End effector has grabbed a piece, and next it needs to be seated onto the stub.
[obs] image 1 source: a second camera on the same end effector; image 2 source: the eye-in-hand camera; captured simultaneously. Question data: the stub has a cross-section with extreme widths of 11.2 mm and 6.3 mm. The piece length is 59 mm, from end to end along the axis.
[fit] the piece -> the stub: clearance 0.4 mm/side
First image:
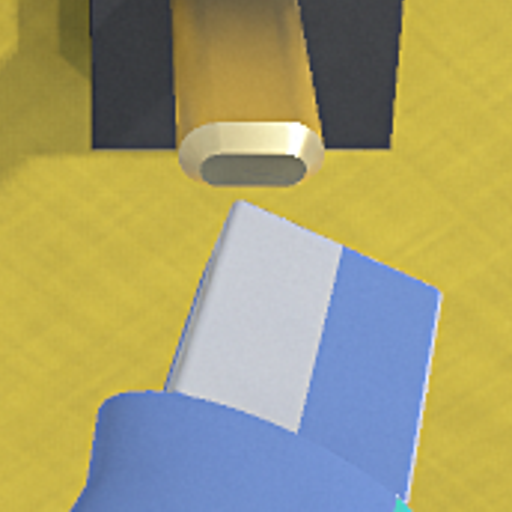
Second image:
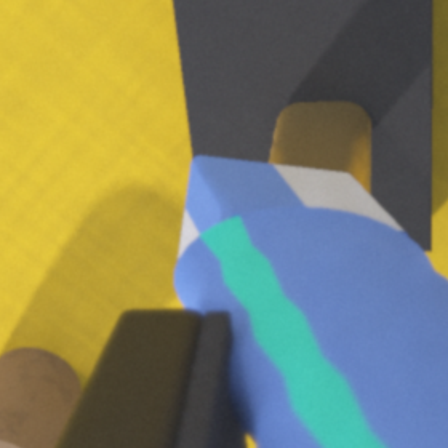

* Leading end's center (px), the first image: (317, 286)
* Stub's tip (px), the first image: (253, 170)
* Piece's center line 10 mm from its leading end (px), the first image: (286, 409)
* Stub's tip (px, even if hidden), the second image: (314, 217)
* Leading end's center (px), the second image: (265, 218)
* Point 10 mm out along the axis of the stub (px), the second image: (309, 263)
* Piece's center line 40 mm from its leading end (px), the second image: (409, 425)
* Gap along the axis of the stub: 8 mm
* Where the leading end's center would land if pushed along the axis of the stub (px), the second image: (271, 184)
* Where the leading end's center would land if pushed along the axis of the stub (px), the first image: (304, 207)

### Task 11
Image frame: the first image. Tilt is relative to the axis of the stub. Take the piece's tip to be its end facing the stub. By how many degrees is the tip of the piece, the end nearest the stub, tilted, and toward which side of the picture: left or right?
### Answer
19.2° to the right

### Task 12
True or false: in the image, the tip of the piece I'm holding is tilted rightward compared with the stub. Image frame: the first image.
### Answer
True

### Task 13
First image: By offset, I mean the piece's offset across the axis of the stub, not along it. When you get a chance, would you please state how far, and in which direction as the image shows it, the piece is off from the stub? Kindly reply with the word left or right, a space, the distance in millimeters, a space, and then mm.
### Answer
right 4 mm

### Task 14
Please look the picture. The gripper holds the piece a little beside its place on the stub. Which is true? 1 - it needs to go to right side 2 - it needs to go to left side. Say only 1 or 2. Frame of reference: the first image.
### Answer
2

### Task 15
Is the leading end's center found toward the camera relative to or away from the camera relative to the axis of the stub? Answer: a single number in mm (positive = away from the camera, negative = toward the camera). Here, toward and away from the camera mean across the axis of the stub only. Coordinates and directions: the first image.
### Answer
+4

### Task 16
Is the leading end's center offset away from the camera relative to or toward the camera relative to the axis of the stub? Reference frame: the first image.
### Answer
Away

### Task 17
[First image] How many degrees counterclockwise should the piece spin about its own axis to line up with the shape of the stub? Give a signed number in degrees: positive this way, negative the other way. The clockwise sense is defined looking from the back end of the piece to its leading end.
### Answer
+14.7

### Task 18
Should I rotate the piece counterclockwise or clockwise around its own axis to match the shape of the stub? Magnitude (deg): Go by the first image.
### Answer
Counterclockwise, 14.7 degrees

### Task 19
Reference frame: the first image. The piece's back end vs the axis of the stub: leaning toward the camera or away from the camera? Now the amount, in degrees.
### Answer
Away, 1.5 degrees
